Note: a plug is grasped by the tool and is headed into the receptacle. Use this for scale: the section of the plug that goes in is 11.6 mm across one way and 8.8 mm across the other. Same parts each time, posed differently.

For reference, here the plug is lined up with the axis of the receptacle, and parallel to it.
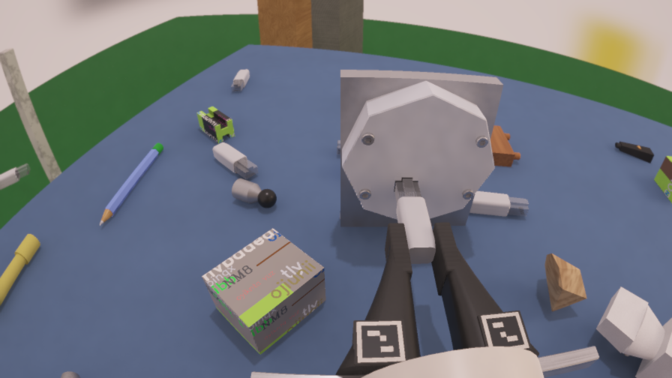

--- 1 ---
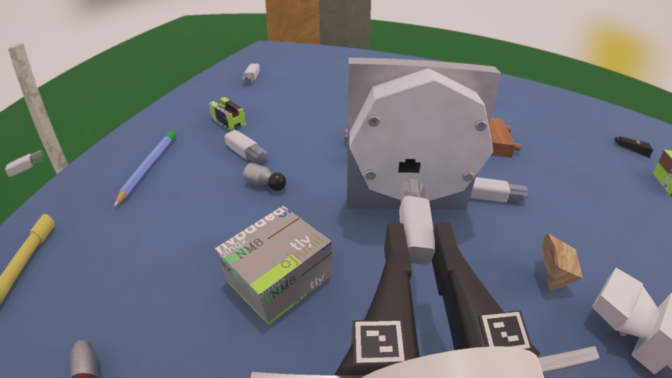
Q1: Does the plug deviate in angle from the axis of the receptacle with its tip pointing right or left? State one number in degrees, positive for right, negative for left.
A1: 3

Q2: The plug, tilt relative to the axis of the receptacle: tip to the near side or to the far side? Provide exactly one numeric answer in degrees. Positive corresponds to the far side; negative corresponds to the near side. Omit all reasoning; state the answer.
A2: 1

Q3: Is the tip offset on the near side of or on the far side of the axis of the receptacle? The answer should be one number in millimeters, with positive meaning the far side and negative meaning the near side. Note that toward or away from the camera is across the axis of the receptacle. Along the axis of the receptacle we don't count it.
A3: 1

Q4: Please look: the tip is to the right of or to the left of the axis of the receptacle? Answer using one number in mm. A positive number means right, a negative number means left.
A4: -1

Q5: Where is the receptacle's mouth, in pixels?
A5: (409, 167)

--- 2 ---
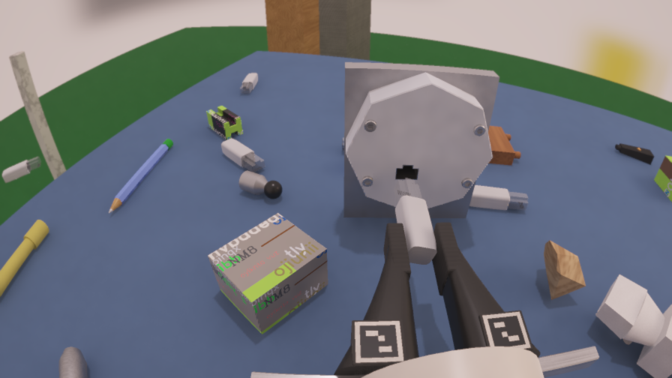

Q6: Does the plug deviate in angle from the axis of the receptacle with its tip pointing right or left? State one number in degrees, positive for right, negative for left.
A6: -1

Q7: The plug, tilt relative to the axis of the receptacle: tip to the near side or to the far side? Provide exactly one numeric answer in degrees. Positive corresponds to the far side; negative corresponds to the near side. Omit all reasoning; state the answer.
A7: -2

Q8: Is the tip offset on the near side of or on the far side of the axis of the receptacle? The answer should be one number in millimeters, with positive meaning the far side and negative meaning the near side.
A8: 1

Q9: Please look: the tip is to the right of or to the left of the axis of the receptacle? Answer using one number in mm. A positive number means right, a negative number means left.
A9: -2

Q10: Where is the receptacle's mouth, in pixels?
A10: (406, 173)
